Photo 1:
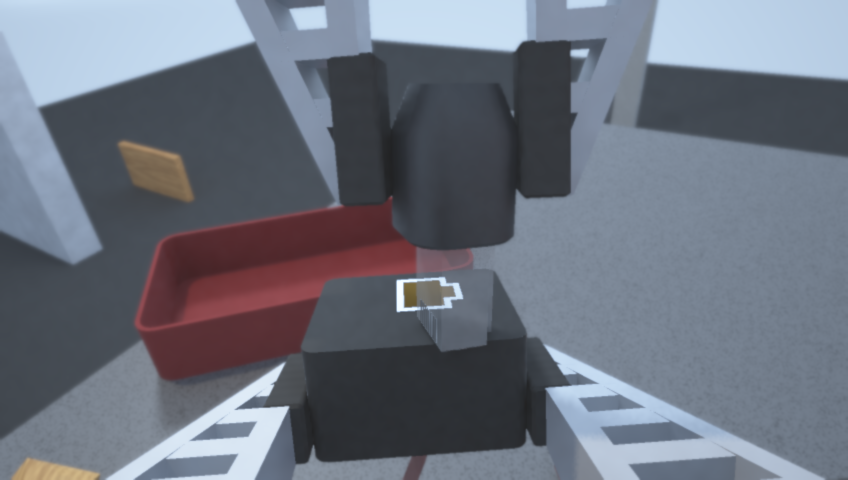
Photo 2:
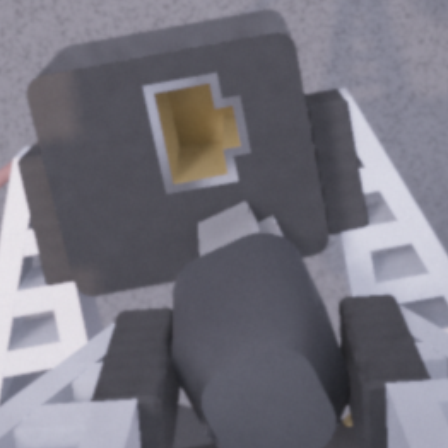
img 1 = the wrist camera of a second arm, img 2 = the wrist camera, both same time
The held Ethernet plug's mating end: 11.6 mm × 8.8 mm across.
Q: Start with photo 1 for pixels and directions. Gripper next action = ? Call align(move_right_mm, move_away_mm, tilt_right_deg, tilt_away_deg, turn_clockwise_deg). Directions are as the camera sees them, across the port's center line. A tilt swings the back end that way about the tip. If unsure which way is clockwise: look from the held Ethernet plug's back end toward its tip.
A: align(-4.0, 15.9, -3, 0, 14)
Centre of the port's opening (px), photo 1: [422, 293]
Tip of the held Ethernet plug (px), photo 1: [449, 331]
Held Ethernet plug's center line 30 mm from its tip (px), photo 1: [452, 121]
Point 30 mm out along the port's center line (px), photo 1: [412, 119]
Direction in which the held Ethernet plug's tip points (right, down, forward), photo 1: [0.00, 0.96, 0.27]
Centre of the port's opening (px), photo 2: [191, 134]
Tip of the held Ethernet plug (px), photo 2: [241, 250]
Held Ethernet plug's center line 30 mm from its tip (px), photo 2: [264, 381]
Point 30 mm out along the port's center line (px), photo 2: [179, 231]
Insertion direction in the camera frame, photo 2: [-0.05, -0.23, 0.97]
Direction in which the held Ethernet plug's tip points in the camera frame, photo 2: [-0.10, -0.23, 0.97]
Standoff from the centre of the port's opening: 0.5 mm
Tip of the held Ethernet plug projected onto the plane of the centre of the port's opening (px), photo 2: [241, 248]
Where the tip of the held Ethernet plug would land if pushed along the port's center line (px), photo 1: [449, 333]

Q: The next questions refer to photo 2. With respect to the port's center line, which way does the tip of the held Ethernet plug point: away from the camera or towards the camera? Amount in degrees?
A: 0 degrees

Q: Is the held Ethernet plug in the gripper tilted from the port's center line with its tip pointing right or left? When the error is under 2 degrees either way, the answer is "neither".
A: Left

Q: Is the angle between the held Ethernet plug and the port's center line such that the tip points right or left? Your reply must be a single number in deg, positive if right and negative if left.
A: -3
